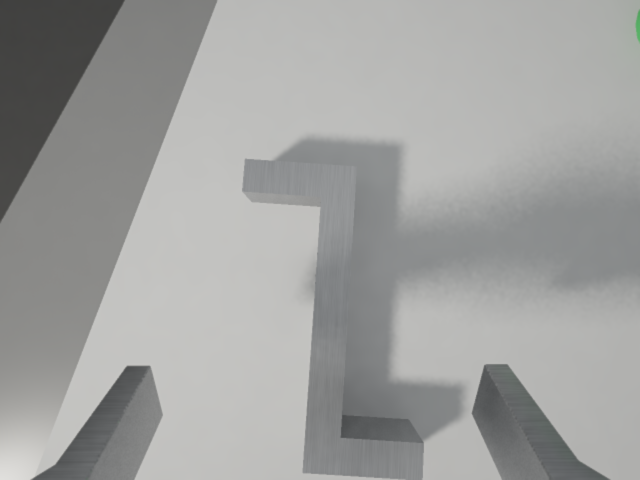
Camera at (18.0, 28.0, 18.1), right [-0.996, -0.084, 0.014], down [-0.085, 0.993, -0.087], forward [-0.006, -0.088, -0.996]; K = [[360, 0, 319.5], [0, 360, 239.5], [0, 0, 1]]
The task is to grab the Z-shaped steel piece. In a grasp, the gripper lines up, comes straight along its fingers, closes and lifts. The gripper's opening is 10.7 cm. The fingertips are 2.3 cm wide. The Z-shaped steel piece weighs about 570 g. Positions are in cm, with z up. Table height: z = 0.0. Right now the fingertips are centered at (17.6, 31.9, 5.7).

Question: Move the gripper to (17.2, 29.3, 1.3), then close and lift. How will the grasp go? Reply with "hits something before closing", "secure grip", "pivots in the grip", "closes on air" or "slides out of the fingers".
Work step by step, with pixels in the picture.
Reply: Open fingertips: (214, 302) and (445, 302)
Their height above the table: 1.3 cm
Way in: clear.
The fingers overlap it by 1.9 cm from their tips.
Width at the pads: 1.6 cm
Once gripped, the pads press on it head-on.
Weight: about 570 g
Center of mass: (329, 310)
The pads can hold that.
Answer: secure grip
